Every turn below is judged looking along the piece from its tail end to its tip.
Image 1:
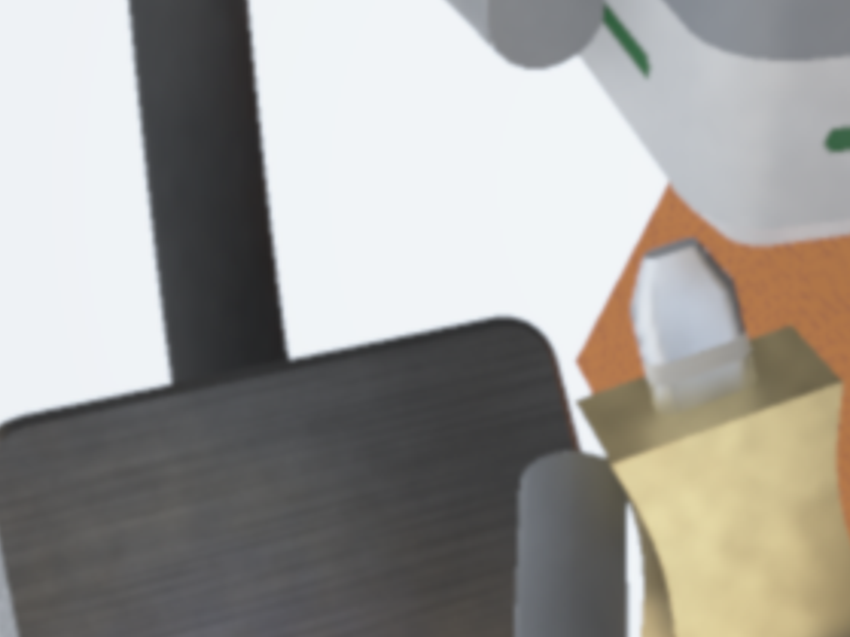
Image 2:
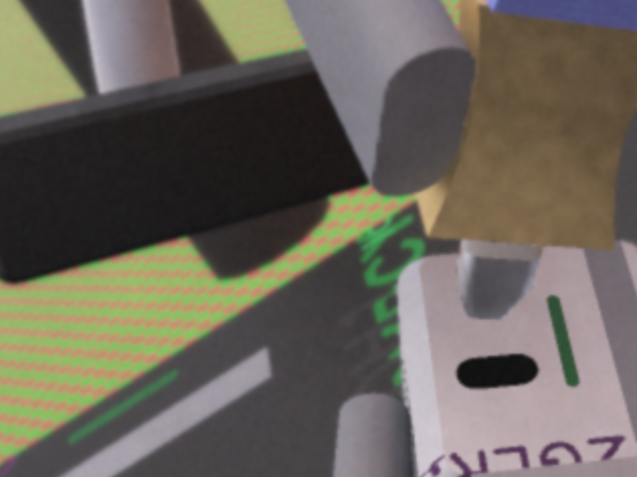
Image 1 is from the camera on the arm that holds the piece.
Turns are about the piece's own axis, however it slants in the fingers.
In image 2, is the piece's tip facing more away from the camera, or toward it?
Away
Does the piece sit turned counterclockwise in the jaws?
No
